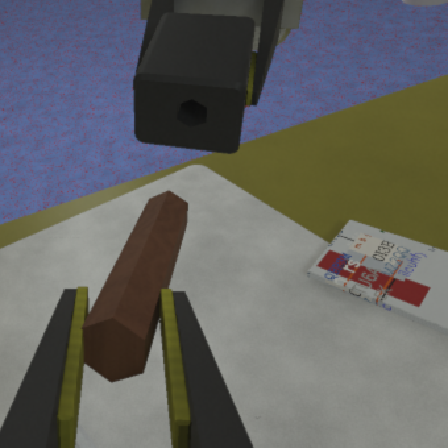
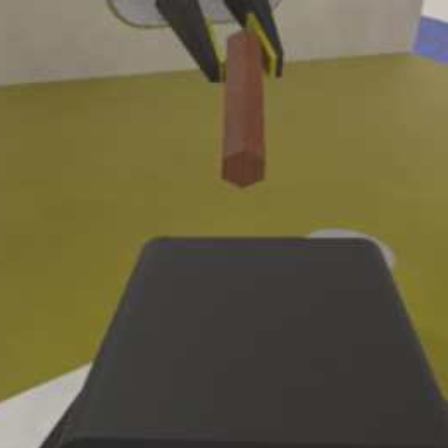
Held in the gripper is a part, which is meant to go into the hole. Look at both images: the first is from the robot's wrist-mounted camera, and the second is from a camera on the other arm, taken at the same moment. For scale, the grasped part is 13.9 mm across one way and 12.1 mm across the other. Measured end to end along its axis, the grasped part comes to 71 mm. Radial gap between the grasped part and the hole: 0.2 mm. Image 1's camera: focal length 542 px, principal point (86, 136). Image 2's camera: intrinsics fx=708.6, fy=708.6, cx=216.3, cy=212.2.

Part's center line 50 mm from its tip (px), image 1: (134, 293)
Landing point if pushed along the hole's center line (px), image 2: (234, 264)
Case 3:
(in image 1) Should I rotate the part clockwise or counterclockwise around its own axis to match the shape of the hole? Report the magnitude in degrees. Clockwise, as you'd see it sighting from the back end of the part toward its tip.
Clockwise, 2°
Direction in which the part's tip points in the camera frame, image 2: [-0.03, 0.66, -0.75]
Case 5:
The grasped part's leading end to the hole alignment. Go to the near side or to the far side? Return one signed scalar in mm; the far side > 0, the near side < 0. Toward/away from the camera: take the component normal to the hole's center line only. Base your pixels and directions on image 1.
10
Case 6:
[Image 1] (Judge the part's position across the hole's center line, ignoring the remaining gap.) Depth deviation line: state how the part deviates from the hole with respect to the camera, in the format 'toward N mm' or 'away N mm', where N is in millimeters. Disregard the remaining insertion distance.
toward 10 mm
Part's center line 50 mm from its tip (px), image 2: (243, 76)
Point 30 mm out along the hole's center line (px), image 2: (251, 251)
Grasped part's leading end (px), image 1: (168, 211)
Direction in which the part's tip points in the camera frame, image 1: [0.29, -0.23, 0.93]
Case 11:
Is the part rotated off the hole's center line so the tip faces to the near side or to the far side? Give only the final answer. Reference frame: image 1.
Far side
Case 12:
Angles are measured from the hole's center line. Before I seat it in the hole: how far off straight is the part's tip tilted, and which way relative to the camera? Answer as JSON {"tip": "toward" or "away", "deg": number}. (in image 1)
{"tip": "away", "deg": 23}
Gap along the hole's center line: 68 mm
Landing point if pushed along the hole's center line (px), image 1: (199, 94)
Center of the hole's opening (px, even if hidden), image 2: (248, 310)
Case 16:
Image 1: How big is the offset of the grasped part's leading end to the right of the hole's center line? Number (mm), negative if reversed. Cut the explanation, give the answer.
1
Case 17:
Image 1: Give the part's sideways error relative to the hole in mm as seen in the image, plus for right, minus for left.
+1 mm
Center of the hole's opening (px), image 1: (191, 113)
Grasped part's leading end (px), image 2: (243, 169)
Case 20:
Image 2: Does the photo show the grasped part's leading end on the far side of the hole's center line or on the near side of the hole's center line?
Near side
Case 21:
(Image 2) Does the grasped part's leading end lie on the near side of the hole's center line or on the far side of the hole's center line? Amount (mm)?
Near side, 9 mm
